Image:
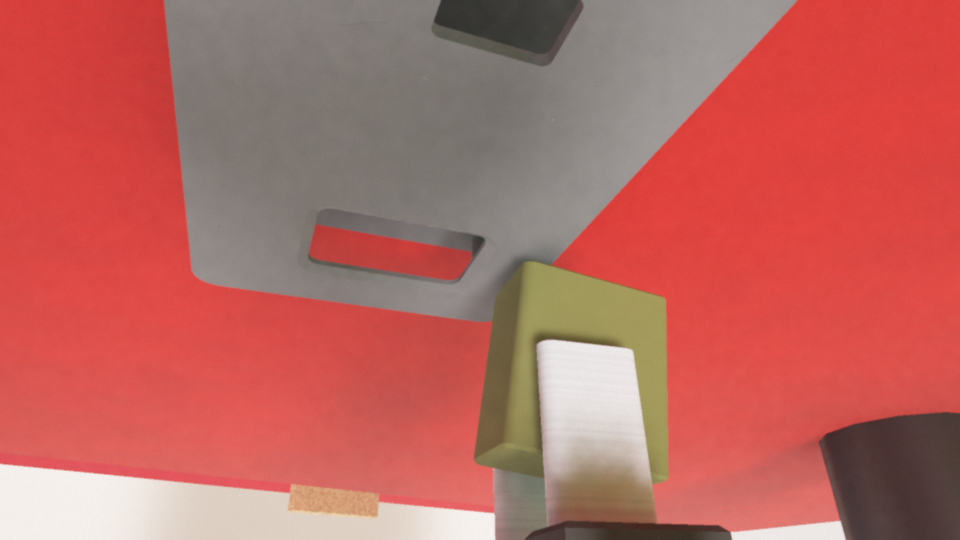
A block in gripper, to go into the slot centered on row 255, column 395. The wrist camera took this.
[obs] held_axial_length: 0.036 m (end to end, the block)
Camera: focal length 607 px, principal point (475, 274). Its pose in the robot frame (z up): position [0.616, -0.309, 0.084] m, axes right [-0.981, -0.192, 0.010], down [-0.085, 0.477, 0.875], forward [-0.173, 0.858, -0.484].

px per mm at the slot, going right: 5.0

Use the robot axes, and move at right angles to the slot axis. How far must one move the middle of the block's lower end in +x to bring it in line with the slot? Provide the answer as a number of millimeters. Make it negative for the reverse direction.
+38.5
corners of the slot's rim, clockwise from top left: (318, 211), (490, 242), (456, 290), (305, 267)
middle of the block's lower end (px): (577, 296)

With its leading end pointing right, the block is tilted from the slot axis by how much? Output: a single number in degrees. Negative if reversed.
+8
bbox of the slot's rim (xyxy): [305, 211, 490, 290]

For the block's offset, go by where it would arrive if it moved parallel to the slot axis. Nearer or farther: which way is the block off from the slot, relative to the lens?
Farther

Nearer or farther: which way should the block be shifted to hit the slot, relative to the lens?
Nearer

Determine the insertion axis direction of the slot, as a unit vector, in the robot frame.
[0.00, 0.00, -1.00]

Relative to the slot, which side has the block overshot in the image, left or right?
Right

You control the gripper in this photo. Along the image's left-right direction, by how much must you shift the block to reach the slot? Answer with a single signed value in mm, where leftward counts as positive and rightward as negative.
+37.0 mm

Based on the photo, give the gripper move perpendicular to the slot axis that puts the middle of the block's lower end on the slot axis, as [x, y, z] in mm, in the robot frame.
[38.5, -2.7, 0.0]

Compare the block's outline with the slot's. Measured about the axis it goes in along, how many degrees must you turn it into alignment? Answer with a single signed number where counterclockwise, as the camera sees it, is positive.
-3 degrees

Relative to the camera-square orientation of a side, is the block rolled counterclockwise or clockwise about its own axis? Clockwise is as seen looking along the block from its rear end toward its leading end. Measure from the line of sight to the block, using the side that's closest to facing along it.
clockwise
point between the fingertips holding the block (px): (556, 371)
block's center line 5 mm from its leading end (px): (576, 318)
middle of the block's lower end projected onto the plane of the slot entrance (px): (575, 278)

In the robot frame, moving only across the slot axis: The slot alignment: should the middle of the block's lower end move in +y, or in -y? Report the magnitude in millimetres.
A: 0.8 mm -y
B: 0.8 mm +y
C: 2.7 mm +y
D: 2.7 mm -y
D
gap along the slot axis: 4.4 mm
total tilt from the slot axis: 8 degrees
